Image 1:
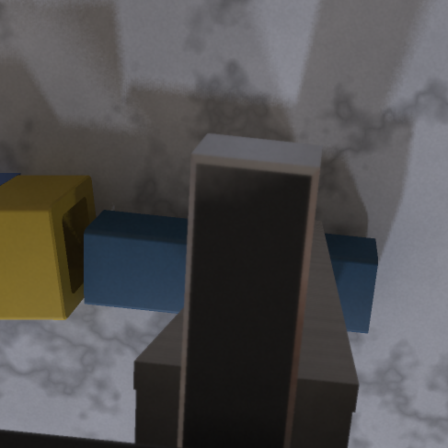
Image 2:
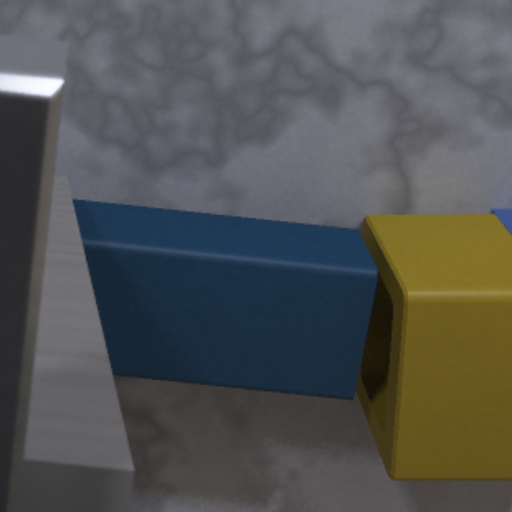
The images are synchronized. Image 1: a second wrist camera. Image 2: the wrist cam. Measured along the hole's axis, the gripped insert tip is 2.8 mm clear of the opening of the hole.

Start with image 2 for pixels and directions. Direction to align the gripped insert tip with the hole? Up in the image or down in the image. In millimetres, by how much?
down, 4 mm

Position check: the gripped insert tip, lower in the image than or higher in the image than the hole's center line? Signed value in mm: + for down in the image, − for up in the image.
-4

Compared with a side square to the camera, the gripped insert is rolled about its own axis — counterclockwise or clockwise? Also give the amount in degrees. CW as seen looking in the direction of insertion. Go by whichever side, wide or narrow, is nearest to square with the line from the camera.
clockwise, 31°

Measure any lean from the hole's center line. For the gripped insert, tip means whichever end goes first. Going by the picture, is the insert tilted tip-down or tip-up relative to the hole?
tip-down

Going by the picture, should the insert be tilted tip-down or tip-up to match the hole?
tip-up

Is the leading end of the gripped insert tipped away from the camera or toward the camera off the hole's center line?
away

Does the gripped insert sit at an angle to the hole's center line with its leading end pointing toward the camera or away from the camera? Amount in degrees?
away, 4°

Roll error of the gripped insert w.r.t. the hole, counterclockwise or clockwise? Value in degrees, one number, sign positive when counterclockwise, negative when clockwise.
1
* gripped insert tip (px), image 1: (95, 255)
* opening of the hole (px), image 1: (79, 244)
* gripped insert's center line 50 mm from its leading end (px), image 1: (306, 278)
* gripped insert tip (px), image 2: (354, 312)
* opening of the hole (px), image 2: (376, 342)
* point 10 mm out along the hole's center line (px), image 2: (299, 342)
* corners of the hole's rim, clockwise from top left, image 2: (368, 252), (393, 303), (383, 436), (360, 376)
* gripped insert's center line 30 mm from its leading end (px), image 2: (127, 288)
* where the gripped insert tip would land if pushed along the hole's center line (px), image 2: (375, 312)
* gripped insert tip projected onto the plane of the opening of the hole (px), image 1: (83, 255)

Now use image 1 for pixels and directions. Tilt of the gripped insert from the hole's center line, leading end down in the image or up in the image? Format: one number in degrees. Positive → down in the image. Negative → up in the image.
-6

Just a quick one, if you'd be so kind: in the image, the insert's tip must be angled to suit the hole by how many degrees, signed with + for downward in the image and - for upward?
+6°
